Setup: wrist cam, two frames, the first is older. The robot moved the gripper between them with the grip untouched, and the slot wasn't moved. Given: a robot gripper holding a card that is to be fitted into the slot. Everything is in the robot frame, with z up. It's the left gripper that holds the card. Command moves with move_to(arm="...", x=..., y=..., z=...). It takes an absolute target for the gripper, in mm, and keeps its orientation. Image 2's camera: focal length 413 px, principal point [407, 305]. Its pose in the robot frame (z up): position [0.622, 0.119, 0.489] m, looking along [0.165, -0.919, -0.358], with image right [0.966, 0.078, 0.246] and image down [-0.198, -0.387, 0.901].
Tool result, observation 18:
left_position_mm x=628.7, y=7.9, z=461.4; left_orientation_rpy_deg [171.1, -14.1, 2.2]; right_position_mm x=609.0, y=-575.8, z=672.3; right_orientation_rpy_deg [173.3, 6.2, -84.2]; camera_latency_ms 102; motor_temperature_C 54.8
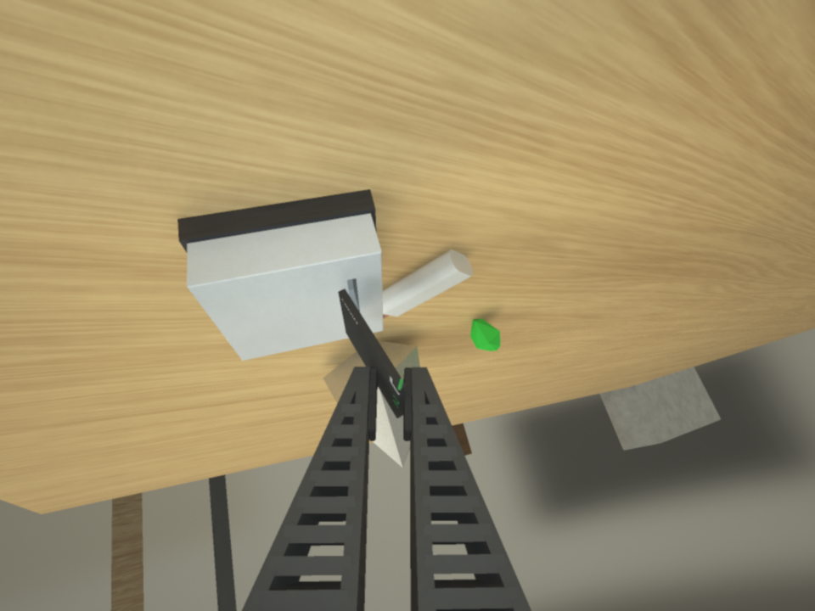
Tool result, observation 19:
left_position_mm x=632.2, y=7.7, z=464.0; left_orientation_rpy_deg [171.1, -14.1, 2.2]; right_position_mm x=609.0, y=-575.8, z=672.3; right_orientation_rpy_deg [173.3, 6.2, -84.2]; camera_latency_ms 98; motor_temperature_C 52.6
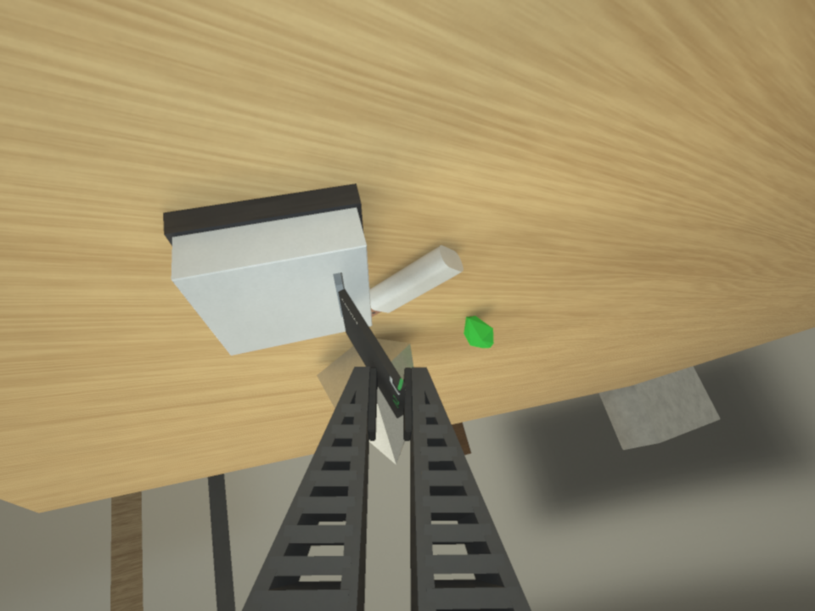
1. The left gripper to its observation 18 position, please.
move_to(arm="left", x=628.7, y=7.9, z=461.4)
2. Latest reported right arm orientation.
[173.3, 6.2, -84.2]
